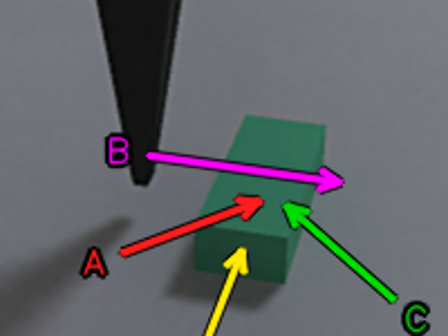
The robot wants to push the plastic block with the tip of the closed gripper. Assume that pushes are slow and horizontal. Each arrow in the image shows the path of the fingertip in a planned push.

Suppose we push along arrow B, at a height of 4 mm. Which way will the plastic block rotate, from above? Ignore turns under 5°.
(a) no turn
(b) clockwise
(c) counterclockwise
b

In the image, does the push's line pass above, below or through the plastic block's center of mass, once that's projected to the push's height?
Above it
